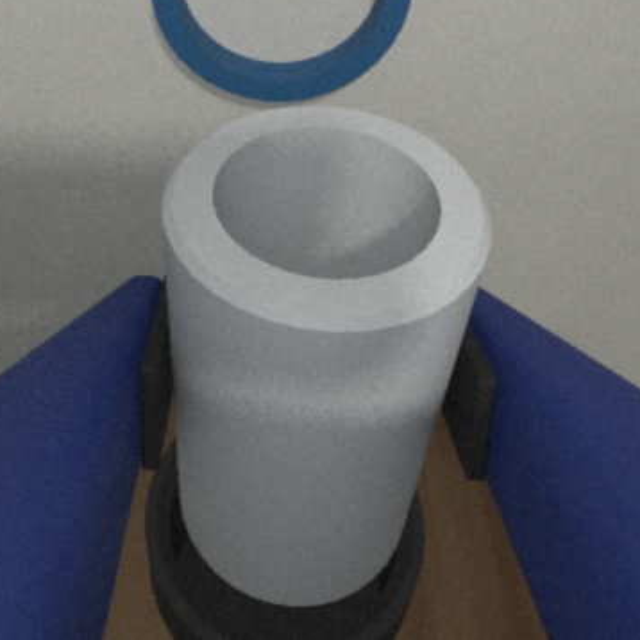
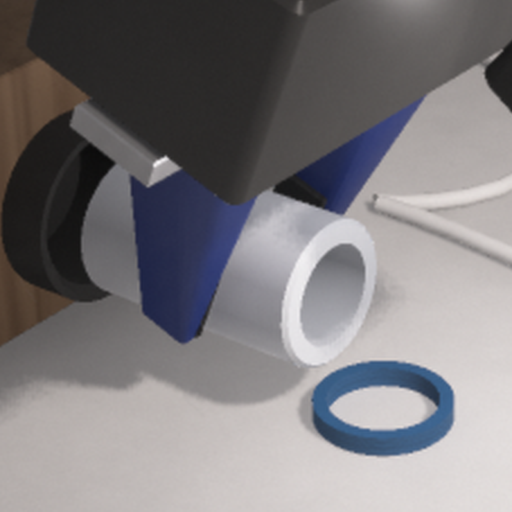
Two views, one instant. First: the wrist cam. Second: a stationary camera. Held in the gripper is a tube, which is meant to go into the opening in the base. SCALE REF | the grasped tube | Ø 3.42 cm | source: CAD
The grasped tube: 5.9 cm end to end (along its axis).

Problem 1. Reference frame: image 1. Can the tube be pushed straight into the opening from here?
Yes. It's lined up and straight, so guide it straight in.
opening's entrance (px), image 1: (284, 510)
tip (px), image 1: (292, 485)
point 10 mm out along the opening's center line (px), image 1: (287, 477)
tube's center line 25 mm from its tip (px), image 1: (303, 388)
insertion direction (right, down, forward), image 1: [-0.02, 0.78, 0.63]
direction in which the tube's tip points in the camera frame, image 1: [-0.02, 0.78, 0.63]
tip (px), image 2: (131, 221)
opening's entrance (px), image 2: (106, 212)
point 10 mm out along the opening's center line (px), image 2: (138, 223)
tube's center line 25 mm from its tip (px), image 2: (213, 251)
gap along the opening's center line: 9 mm
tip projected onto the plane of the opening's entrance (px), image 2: (104, 212)
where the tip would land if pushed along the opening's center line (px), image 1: (289, 513)
